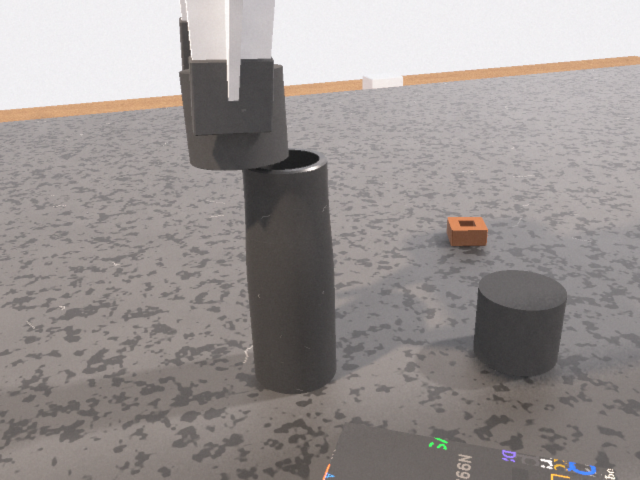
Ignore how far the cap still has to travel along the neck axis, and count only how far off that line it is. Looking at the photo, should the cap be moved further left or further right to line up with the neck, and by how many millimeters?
Further right, 16 mm

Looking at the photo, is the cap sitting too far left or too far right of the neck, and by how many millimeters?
Too far left, 16 mm

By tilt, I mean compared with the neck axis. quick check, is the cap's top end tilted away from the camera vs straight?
yes

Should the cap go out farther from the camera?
Yes
